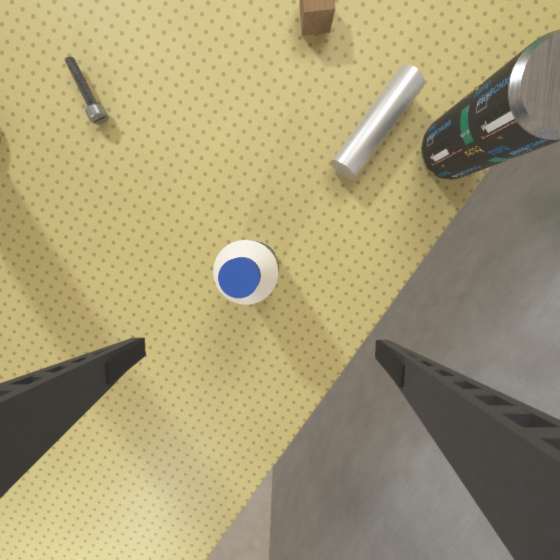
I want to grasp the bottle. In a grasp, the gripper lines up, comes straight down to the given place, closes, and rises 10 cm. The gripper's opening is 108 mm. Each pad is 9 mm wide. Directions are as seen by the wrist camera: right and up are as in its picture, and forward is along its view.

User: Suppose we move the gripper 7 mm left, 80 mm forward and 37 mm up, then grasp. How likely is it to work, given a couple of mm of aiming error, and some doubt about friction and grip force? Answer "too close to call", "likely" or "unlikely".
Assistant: likely

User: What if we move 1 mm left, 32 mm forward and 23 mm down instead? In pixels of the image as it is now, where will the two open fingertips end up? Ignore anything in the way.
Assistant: (170, 373) and (354, 374)

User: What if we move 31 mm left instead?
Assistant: (80, 346) and (309, 348)
